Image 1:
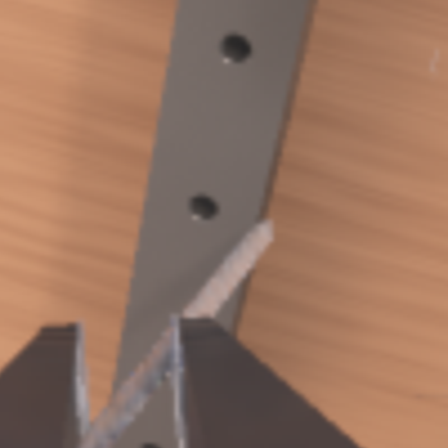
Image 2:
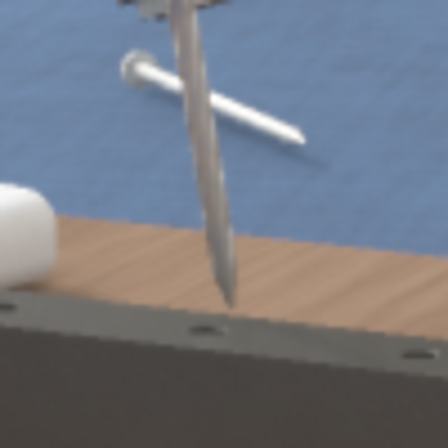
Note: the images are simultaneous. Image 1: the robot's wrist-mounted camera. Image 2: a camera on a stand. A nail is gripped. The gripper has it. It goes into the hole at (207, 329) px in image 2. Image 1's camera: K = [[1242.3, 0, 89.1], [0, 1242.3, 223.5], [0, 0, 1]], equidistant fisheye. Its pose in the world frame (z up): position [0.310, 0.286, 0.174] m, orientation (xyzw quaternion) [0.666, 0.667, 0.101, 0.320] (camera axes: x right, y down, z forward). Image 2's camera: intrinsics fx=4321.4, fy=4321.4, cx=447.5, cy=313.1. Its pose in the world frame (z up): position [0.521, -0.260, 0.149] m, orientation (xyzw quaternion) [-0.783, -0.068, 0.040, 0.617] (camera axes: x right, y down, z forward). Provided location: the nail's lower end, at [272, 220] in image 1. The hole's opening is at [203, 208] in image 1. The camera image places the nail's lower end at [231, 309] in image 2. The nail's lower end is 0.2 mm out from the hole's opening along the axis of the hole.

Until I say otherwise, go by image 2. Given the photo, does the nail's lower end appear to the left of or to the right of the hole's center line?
Right
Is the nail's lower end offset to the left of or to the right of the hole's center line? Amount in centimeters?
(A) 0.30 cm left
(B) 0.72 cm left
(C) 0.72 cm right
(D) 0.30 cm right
D
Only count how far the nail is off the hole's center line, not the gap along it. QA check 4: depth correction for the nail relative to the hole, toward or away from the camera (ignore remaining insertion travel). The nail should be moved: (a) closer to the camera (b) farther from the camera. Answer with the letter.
a
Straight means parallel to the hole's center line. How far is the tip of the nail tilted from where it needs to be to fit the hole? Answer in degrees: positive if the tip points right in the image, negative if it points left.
+9°
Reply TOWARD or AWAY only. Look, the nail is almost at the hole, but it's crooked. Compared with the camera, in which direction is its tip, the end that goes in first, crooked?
AWAY
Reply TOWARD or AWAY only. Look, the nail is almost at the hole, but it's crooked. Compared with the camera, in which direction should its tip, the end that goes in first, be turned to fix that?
TOWARD
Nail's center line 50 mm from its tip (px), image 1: [130, 398]
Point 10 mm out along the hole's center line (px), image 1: [188, 246]
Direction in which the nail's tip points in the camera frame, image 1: [0.45, -0.42, 0.79]
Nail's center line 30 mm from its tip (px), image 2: [194, 84]
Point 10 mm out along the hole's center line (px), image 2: [207, 250]
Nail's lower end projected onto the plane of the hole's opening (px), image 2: [231, 310]
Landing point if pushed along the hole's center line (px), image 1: [272, 219]
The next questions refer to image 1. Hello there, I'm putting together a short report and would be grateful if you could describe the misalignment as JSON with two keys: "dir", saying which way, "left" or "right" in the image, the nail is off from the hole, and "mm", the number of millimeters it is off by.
{"dir": "right", "mm": 10.4}
